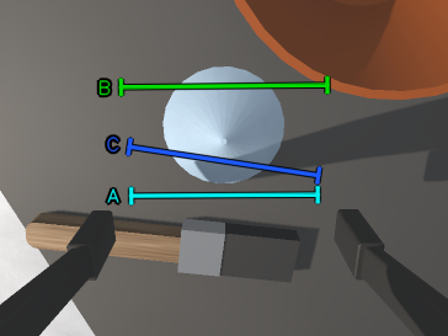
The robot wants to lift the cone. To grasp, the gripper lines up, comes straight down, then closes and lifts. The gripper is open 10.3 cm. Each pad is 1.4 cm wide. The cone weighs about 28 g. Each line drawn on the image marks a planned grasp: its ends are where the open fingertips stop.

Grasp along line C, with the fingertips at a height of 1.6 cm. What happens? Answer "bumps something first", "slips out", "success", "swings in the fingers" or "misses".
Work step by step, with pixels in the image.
Open fingertips: [129, 146] and [318, 175]
Way in: clear.
The fingers overlap it by 0.5 cm from their tips.
They meet a corner or a slope.
That's too steep for friction to hold.
Answer: slips out
